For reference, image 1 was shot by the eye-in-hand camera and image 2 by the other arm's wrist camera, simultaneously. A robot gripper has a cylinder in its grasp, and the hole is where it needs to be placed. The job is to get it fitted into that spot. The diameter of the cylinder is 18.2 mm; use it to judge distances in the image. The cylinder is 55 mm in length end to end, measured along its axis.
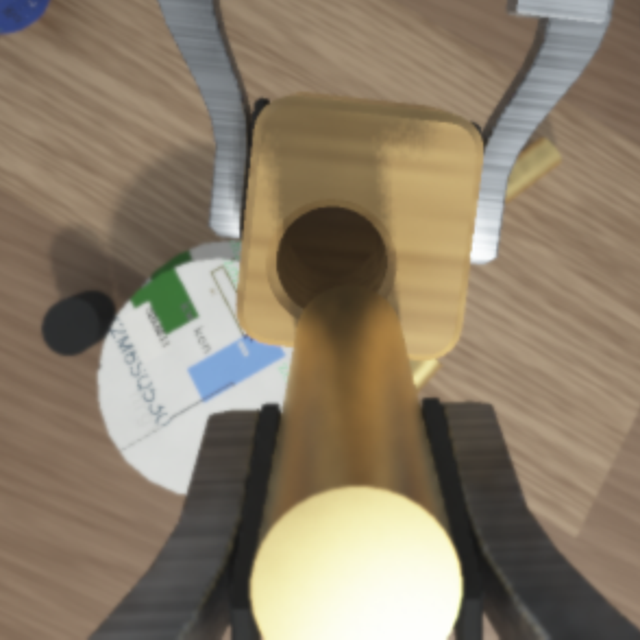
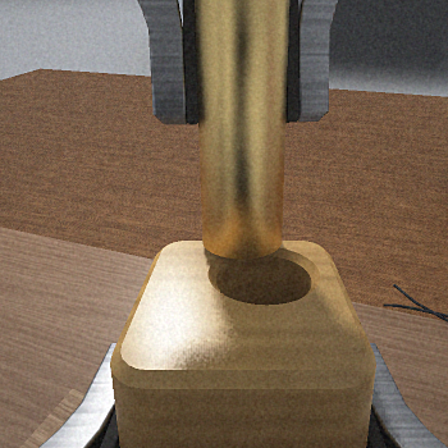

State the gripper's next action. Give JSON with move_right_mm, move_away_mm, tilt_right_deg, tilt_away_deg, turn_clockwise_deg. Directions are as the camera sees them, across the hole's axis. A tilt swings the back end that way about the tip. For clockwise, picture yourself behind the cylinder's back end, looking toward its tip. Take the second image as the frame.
{"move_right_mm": 4.6, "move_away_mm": -11.8, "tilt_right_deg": 0, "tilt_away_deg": 0, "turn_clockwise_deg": 0}
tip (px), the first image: (349, 338)
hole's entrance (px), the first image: (331, 264)
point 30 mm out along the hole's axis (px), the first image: (328, 331)
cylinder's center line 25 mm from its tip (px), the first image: (351, 412)
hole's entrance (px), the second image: (263, 271)
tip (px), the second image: (242, 239)
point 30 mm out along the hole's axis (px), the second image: (266, 123)
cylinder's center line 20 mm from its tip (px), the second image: (242, 154)
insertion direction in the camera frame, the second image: [0.00, 0.96, 0.29]
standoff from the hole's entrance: 0.0013 m
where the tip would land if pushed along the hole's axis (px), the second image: (242, 244)
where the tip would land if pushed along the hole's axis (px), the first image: (348, 335)
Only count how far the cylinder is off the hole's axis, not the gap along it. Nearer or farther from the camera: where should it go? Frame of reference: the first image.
nearer
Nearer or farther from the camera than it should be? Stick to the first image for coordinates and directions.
farther
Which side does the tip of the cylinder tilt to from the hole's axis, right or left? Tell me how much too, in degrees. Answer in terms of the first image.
0 deg
